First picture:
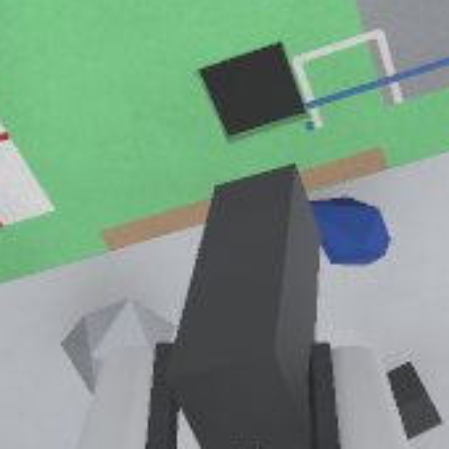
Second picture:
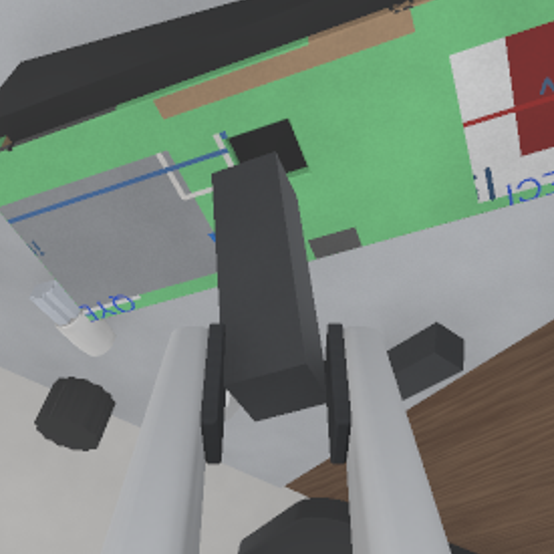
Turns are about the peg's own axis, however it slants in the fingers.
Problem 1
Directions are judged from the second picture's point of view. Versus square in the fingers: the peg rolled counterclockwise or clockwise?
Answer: Counterclockwise

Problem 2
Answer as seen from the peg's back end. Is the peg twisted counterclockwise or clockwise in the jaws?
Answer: Counterclockwise

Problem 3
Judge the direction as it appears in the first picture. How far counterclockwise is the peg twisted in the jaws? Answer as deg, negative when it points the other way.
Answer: +20
